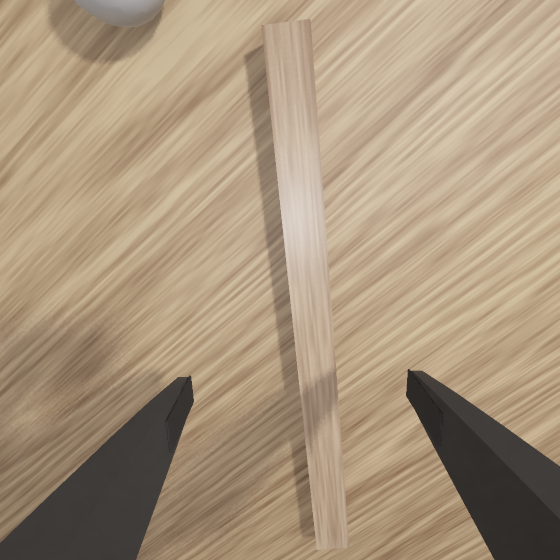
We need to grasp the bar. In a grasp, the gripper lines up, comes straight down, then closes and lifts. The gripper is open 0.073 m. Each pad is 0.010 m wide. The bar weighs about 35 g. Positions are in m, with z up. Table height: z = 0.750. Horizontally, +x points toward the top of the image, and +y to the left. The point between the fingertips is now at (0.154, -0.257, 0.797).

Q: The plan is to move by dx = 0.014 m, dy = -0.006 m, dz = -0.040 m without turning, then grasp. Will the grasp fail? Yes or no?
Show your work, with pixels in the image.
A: Open fingertips: (228, 310) and (389, 305)
Their height above the table: 0.007 m
Way in: clear.
The fingers overlap it by 0.007 m from their tips.
Width at the pads: 0.017 m
Once gripped, the pads press on it head-on.
Weight: about 35 g
Center of mass: (312, 333), 0.012 m horizontally from the middle of where it's gripped
The pads can hold that.
Answer: No

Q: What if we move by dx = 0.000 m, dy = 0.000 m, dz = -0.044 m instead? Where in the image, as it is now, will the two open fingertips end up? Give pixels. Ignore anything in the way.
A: (217, 335) and (371, 331)
